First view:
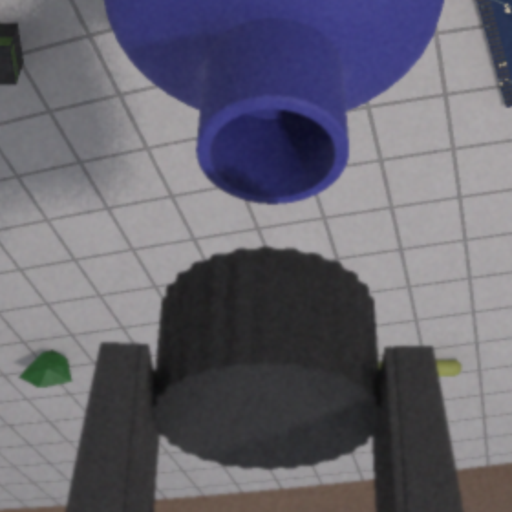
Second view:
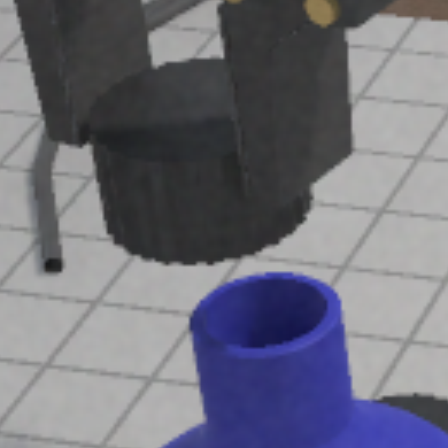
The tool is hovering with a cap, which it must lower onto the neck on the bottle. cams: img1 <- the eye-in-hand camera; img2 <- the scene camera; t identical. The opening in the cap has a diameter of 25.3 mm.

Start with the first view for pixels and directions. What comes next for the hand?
Move the cap 8.3 mm toward the viewer. Then slide it straight on.
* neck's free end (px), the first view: [272, 155]
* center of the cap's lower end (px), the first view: [268, 313]
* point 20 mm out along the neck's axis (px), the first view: [272, 257]
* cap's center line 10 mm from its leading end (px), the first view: [267, 373]
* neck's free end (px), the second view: [265, 312]
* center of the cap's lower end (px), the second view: [209, 209]
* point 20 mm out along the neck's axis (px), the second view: [249, 204]
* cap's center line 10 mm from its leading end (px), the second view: [200, 152]
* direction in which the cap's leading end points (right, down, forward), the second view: [0.01, 0.84, 0.53]
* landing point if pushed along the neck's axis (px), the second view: [229, 338]
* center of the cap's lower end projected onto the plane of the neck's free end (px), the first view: [269, 191]
